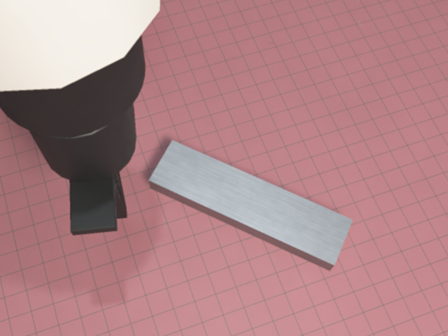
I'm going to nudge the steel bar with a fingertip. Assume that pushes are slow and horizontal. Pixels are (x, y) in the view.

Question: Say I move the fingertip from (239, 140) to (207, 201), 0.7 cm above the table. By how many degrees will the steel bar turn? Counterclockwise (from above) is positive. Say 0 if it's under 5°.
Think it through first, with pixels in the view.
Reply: In the view, it goes mostly down.
The center of mass is at (248, 203).
The push's line passes left of the center of mass.
Pushing down, left of the center of mass, turns it counterclockwise.
Answer: 26
